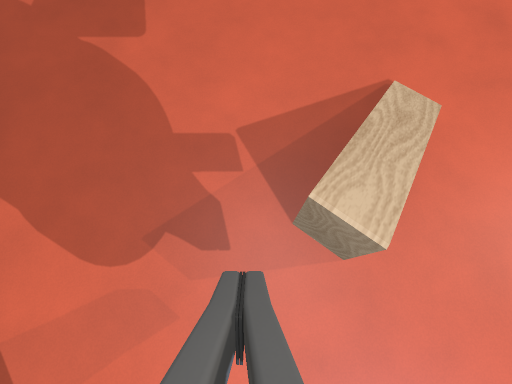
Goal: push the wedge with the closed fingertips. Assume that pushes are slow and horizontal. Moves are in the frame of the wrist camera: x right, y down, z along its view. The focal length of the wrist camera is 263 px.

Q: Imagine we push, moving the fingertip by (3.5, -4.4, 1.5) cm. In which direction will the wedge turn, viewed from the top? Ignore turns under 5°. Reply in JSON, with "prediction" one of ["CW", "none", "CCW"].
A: {"prediction": "CW"}

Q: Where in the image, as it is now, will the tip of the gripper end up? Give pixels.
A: (329, 174)

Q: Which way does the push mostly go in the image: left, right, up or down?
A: up

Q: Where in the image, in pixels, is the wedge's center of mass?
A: (367, 172)

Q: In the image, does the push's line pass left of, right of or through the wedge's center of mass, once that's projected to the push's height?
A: Left of it
